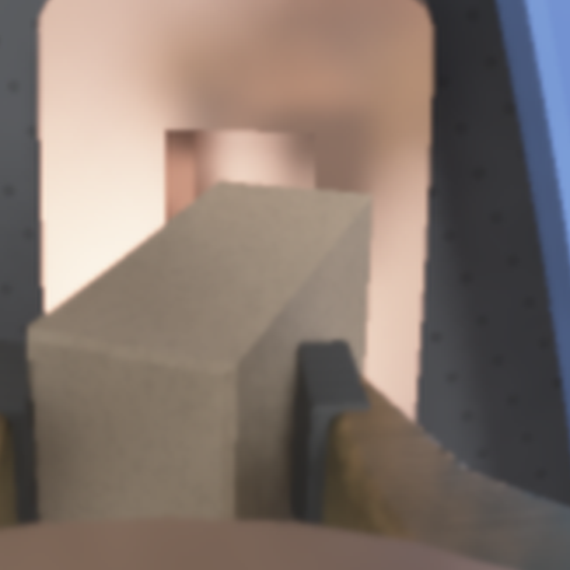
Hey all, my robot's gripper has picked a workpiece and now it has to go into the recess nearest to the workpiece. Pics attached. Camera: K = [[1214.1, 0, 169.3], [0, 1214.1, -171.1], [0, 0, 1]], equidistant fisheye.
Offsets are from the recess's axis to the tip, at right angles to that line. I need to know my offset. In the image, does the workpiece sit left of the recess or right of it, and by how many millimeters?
Right of it, 9.6 mm
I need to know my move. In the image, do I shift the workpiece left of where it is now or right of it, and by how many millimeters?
Left of it, 9.6 mm
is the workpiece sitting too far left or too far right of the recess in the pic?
too far right
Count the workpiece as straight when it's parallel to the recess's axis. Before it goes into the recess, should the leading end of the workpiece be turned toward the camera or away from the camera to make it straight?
away
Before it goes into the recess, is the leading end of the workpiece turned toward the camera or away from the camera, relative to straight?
toward
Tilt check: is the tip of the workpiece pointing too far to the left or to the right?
right
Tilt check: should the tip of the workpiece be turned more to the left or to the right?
left
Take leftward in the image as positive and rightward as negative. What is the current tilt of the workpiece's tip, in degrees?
-12°
